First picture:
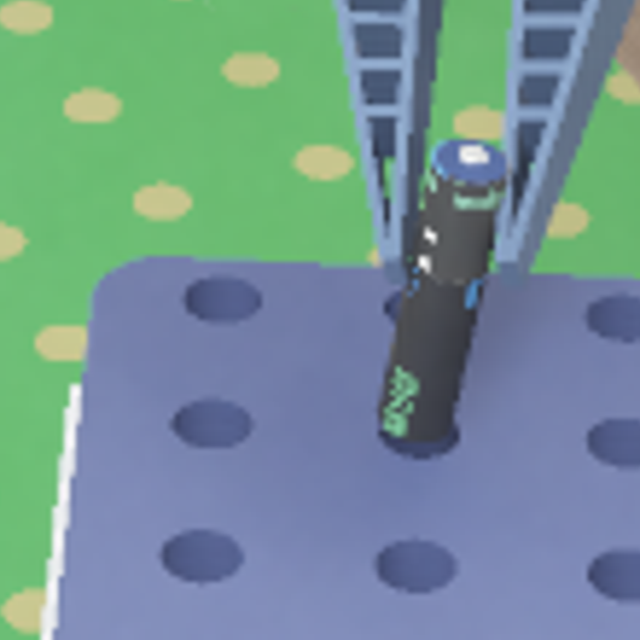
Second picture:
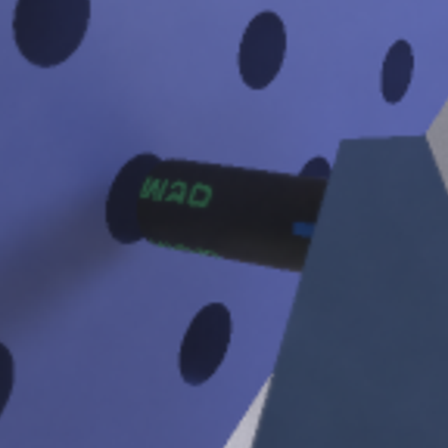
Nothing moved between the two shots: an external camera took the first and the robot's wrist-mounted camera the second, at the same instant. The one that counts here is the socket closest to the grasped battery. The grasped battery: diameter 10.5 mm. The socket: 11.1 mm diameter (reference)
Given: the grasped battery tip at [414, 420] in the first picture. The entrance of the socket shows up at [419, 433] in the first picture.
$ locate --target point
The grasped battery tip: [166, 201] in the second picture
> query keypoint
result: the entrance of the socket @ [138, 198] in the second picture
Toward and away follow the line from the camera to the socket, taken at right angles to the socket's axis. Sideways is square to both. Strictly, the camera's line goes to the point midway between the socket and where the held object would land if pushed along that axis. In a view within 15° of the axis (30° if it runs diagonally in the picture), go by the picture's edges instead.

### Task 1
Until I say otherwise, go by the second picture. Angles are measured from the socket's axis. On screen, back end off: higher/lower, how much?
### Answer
Higher, 4.6°
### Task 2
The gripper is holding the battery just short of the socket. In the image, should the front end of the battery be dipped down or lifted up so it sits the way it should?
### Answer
up
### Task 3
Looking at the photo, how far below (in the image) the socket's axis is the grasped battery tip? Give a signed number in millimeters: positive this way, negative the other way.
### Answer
0
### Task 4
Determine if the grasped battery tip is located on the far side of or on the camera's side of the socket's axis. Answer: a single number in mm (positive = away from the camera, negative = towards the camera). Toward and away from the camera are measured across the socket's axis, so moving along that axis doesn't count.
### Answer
1
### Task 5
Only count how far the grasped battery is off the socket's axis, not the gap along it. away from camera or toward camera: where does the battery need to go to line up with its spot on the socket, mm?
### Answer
toward camera, 1 mm
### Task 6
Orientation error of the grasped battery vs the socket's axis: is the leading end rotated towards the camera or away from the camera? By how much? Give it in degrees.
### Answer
away, 5.9°
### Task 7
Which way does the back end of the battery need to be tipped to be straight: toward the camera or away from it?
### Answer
The back end needs to be tipped away from the camera.
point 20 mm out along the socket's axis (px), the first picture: [426, 316]
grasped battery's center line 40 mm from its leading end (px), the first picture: [466, 184]
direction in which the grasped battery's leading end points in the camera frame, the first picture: [-0.18, 0.74, 0.65]
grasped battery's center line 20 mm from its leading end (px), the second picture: [298, 223]
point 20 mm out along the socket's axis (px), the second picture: [274, 236]
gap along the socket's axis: 3 mm
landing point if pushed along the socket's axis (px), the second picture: [146, 196]
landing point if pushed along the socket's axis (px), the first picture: [413, 438]
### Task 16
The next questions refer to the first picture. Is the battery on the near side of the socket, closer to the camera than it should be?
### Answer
Yes
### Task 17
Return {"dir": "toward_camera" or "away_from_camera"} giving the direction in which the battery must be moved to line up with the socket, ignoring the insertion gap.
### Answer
{"dir": "away_from_camera"}
